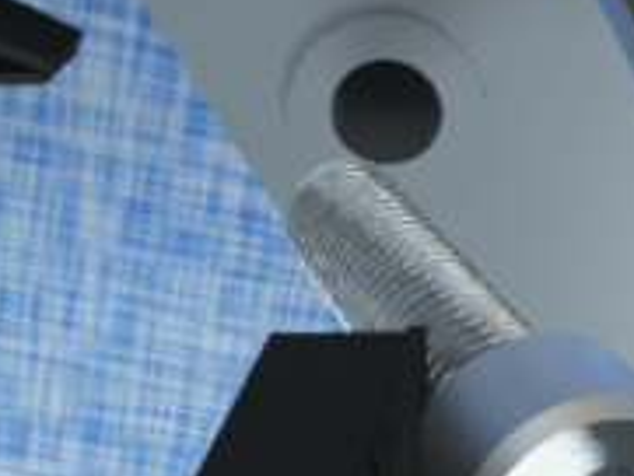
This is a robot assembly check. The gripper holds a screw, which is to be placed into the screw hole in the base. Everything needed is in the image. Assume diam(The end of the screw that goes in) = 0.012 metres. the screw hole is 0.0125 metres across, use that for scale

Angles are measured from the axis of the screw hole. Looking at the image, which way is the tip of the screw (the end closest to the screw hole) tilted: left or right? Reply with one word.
left
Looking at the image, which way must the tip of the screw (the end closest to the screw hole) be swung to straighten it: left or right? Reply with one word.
right
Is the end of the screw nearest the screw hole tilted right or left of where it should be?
left
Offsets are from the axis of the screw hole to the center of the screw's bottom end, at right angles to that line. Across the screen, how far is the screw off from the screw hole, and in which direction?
3 mm to the left
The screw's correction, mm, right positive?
3 mm
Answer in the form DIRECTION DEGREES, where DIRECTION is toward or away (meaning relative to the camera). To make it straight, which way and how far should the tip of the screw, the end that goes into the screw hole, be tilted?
toward 8
